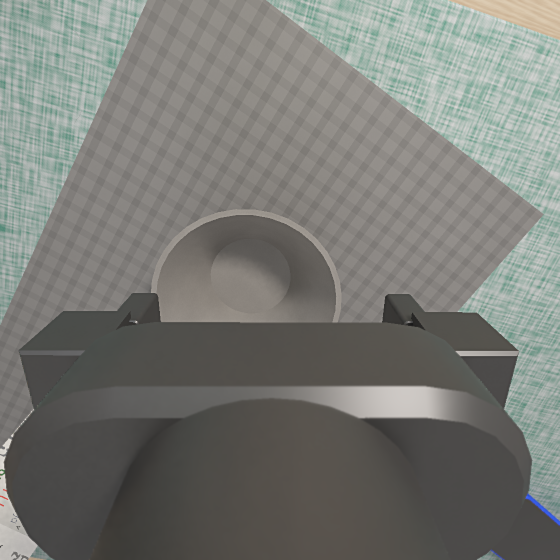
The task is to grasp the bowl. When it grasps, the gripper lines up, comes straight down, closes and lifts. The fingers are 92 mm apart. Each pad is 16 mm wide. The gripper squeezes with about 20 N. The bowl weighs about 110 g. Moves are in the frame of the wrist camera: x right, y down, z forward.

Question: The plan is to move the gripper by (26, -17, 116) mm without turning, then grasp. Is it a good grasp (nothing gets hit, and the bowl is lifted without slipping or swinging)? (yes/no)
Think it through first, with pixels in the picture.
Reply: Open fingertips: (246, 275) and (376, 275)
Their height above the table: 25 mm
Way in: clear.
The fingers overlap it by 27 mm from their tips.
Width at the pads: 20 mm
Once gripped, the pads press on it about 30° from head-on.
Weight: about 110 g
Center of mass: (249, 286), 53 mm horizontally from the middle of where it's gripped
That's more twist than the pads can resist.
Answer: no
